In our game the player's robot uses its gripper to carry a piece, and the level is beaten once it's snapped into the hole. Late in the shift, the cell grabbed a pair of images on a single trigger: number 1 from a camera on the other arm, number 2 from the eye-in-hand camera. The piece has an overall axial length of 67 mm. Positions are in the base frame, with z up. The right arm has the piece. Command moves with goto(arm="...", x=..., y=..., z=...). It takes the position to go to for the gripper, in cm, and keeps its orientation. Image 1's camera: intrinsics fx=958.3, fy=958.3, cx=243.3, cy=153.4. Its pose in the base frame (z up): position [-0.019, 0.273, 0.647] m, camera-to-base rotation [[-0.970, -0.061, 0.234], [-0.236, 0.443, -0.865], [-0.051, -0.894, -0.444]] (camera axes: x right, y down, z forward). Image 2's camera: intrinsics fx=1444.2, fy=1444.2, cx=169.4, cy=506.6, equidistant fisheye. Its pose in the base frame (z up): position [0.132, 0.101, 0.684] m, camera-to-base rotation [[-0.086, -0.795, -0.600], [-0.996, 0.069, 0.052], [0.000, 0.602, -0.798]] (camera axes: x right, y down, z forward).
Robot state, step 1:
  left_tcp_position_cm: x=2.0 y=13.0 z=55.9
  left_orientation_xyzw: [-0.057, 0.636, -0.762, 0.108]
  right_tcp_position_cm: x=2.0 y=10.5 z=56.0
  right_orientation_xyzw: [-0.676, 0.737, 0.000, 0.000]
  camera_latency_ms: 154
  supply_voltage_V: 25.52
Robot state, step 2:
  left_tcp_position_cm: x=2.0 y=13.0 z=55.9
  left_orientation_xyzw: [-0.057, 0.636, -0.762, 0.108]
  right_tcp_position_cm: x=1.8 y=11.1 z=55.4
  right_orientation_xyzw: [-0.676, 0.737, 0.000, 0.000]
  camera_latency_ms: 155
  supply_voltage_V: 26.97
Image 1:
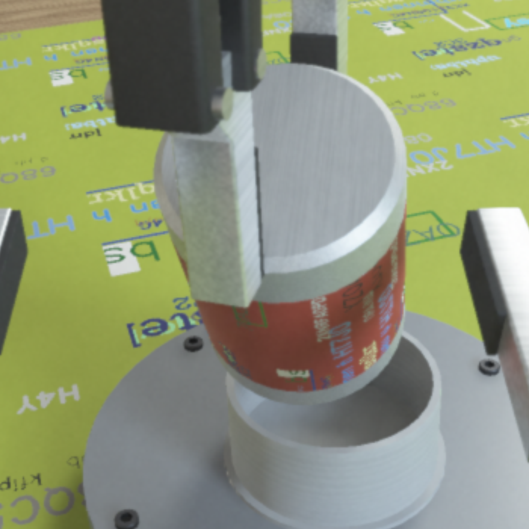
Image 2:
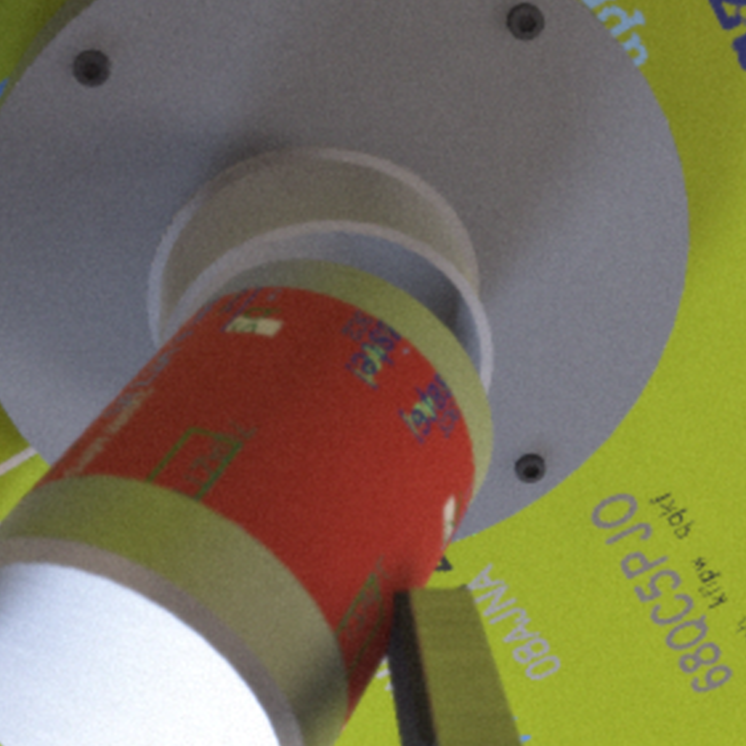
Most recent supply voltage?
26.97 V
